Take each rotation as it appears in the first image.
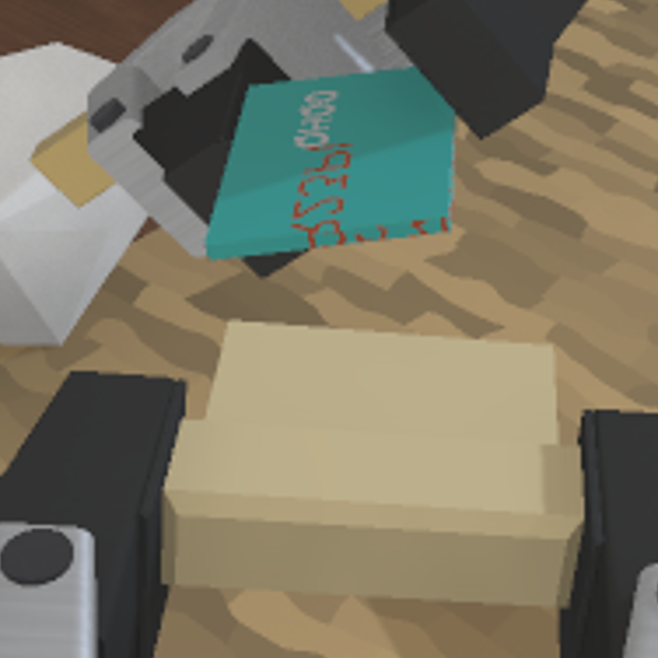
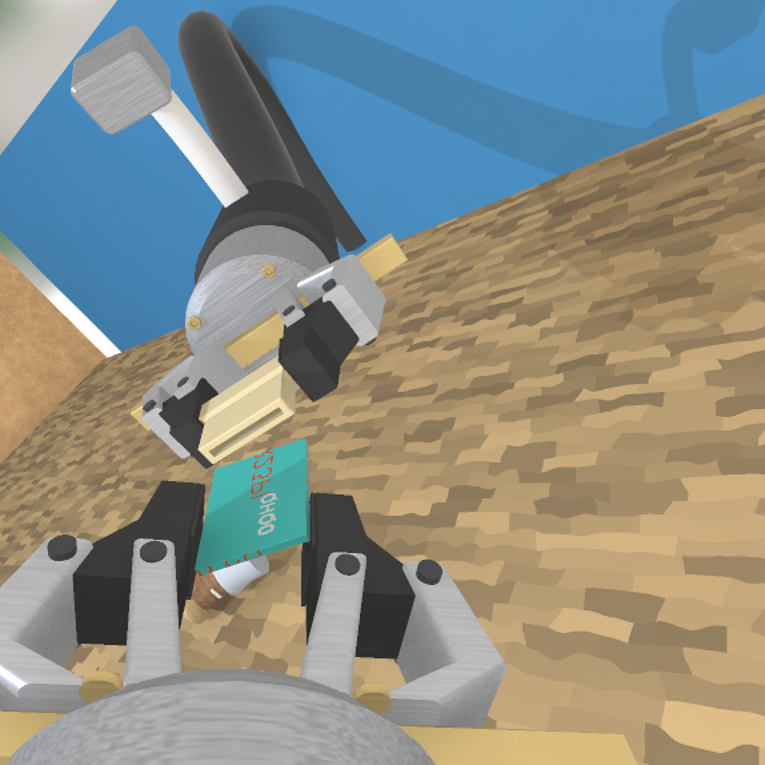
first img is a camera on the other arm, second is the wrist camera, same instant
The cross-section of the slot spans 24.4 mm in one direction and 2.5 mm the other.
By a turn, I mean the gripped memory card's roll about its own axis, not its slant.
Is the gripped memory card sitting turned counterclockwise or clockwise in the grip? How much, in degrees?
28.8° clockwise
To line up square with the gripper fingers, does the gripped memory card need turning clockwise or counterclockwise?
counterclockwise
